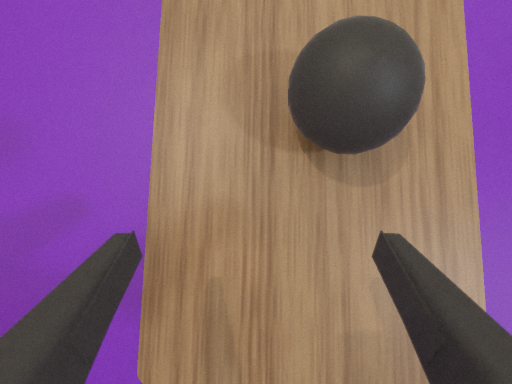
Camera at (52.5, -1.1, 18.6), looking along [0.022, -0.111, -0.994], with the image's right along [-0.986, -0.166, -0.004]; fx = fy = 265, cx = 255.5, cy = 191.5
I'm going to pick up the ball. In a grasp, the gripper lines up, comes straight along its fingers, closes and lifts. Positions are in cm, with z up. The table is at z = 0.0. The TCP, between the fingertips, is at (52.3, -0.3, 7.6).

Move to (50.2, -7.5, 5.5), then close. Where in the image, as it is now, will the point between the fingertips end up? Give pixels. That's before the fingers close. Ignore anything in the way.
(321, 107)

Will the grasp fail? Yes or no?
Yes

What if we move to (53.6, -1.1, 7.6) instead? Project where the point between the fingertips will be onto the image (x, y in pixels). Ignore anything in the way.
(228, 217)

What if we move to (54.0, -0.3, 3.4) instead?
(227, 232)

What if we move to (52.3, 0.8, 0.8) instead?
(254, 251)

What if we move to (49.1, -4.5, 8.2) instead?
(352, 152)

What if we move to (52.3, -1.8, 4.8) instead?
(261, 209)

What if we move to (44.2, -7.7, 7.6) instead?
(470, 103)

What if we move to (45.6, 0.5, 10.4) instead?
(478, 316)
